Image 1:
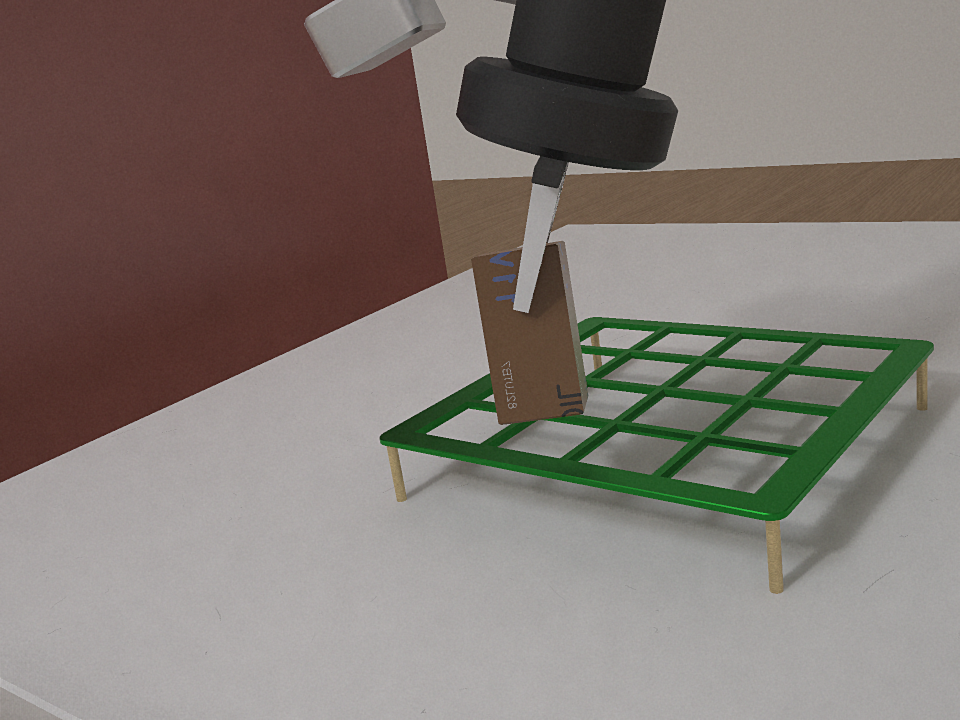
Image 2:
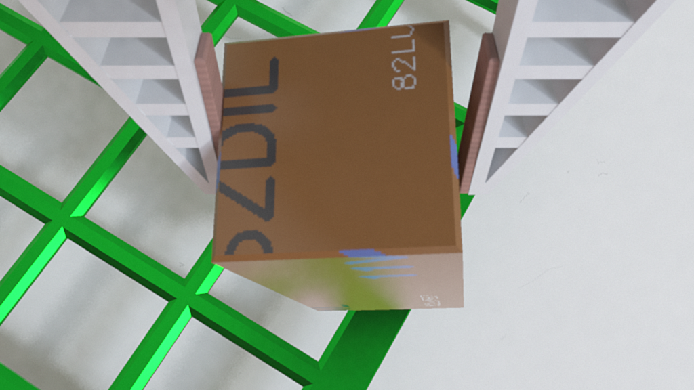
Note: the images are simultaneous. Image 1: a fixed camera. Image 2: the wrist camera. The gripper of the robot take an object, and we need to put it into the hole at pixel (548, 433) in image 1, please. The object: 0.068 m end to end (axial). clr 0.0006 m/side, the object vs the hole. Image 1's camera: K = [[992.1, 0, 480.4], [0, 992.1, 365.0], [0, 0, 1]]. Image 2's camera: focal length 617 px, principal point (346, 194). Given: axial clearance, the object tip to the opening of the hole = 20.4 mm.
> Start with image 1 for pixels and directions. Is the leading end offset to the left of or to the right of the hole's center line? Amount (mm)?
right, 0.1 mm
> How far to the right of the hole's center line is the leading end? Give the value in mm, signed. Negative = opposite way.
+0.1
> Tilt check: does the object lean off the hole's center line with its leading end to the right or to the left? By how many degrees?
right, 1 degree
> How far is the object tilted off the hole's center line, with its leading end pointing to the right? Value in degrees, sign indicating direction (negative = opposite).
+1
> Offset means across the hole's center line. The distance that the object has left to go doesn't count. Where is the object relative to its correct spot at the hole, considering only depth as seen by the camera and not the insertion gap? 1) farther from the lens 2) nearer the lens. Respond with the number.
2
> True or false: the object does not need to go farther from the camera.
False
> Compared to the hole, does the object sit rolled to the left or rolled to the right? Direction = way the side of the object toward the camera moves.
right
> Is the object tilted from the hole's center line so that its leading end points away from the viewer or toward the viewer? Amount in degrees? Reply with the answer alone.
toward, 11 degrees
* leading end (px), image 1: (545, 411)
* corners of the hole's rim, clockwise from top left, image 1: (492, 443), (538, 413), (603, 423), (558, 455)
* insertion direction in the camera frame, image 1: [0.14, 0.94, 0.32]
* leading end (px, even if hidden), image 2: (388, 238)
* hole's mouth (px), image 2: (296, 268)
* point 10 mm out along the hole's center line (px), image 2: (293, 260)
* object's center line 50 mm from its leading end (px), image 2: (353, 175)
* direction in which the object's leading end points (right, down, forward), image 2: [0.18, 0.28, 0.94]
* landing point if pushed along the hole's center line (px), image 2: (383, 258)
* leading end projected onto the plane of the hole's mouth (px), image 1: (551, 455)
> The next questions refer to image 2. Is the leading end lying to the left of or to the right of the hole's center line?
right
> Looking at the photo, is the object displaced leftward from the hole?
No
